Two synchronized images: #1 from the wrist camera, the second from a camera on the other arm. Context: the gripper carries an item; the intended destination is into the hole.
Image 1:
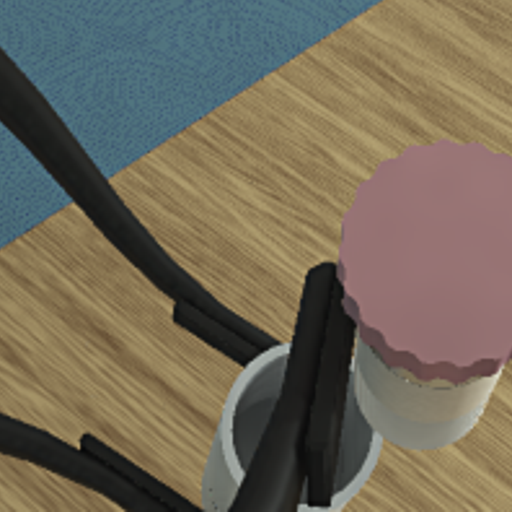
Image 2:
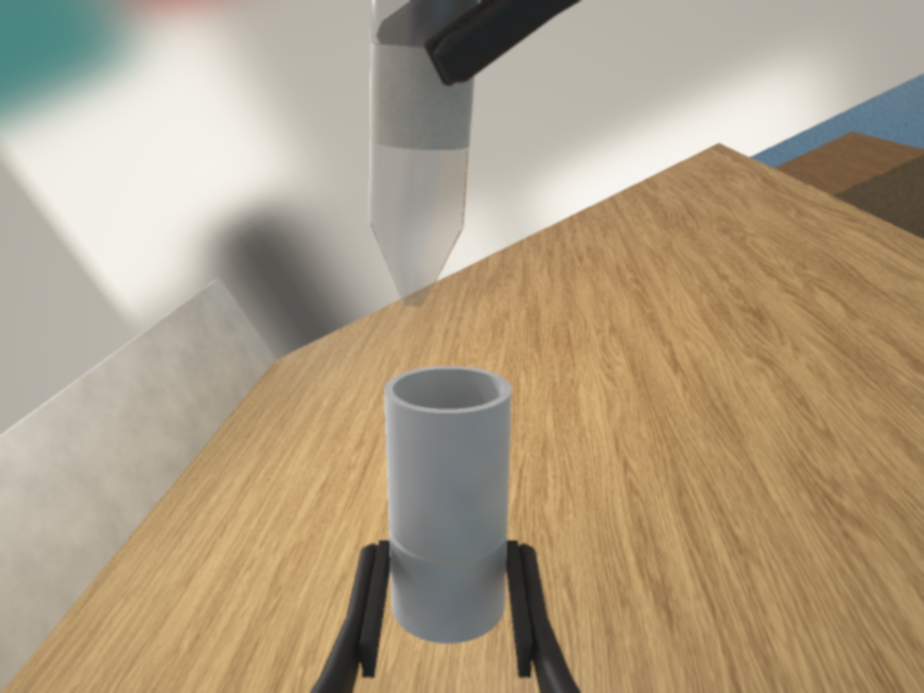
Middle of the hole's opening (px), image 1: [303, 425]
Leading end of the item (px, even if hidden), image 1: [415, 405]
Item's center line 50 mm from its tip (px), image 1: [448, 269]
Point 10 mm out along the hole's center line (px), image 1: [314, 407]
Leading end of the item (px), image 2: [413, 302]
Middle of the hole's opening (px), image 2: [448, 387]
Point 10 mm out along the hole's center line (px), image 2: [448, 329]
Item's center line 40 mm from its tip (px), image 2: [423, 54]
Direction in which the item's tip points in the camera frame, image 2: [-0.07, 0.90, 0.43]
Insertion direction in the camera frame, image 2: [0.00, 0.95, 0.31]
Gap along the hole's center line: 12 mm
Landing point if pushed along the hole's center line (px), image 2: [414, 365]
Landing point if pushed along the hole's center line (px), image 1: [396, 426]

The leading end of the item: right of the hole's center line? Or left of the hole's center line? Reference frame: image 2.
Left

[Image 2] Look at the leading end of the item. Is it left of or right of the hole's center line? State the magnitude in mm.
Left, 6 mm

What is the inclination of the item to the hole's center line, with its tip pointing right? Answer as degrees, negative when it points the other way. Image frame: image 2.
-3.4

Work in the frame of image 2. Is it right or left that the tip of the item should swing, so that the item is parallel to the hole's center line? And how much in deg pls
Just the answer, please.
Right, 3.4 degrees

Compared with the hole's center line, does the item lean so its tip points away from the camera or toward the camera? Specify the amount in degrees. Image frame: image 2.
Away, 7.6 degrees

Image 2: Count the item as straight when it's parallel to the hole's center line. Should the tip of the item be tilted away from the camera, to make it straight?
No

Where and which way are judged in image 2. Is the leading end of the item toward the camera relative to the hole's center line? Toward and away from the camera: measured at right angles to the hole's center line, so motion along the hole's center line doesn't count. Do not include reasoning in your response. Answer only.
No
